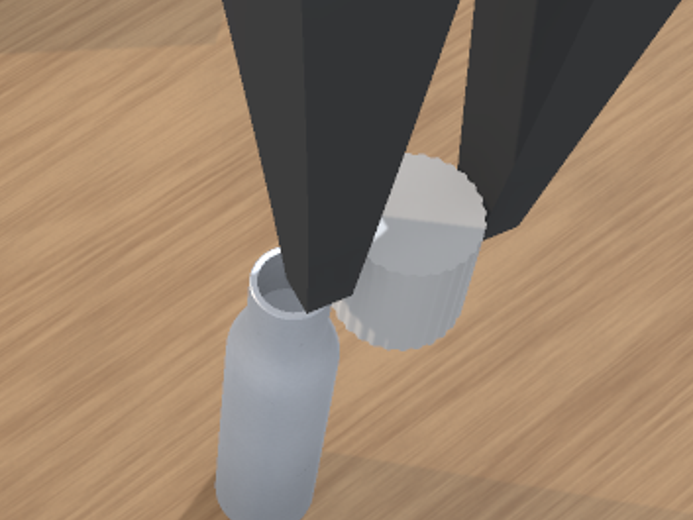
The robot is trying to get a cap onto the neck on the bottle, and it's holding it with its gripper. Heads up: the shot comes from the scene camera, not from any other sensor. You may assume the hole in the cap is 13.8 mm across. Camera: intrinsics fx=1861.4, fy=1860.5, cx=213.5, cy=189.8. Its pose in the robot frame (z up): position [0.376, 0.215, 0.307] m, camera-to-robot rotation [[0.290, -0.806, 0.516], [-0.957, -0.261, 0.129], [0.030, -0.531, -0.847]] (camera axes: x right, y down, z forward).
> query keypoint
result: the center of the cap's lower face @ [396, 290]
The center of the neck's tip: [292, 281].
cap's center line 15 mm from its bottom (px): [409, 233]
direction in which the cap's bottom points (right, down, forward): [-0.03, 0.53, 0.85]
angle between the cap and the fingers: 1 degree
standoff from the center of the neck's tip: 13.8 mm
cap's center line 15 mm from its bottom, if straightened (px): [409, 233]
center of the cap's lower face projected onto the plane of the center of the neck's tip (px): [385, 338]
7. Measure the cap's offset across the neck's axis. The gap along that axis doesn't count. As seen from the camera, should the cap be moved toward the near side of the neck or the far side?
far
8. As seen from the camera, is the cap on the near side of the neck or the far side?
near
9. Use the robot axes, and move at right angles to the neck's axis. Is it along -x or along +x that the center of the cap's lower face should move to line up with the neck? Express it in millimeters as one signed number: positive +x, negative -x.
4.8
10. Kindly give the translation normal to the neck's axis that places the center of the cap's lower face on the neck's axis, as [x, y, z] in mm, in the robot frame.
[4.8, 15.0, 0.0]
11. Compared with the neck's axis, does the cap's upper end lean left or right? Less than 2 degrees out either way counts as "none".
none
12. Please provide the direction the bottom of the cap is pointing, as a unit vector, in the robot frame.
[0.00, 0.00, -1.00]
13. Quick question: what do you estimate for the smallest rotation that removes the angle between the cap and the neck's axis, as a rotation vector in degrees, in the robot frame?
[0, 0, 0]
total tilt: 0 degrees
